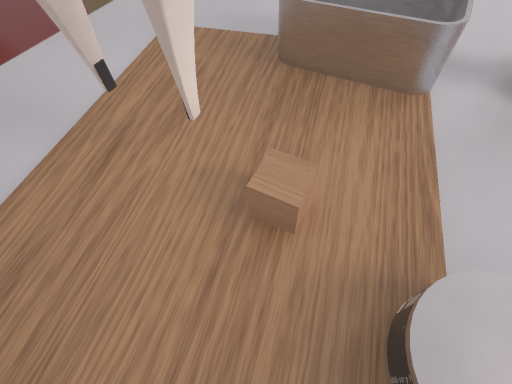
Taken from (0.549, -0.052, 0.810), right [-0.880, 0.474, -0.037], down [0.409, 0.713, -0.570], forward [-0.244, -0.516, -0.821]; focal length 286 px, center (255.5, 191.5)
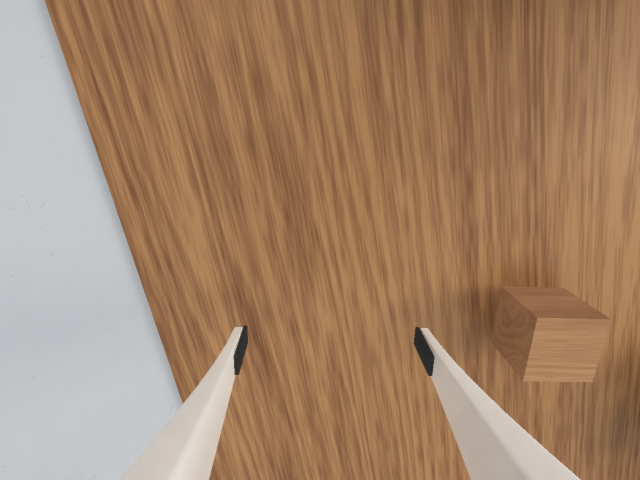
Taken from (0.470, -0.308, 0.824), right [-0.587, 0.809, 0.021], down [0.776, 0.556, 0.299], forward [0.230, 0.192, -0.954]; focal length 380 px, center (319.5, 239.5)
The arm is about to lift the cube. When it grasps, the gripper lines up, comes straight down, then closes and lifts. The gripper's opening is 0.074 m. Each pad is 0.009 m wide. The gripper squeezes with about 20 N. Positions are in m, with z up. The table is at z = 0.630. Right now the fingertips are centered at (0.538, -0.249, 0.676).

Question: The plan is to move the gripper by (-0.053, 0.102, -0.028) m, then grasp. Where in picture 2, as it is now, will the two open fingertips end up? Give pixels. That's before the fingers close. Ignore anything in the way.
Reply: (473, 332) and (609, 332)

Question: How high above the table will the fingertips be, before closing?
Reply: 0.018 m

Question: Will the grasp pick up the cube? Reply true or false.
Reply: true

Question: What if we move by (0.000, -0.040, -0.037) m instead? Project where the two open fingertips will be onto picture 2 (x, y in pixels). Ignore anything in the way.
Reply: (194, 255) and (337, 257)

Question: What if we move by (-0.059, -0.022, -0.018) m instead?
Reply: (285, 190) and (452, 193)

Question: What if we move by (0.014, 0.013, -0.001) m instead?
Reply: (255, 369) and (415, 369)
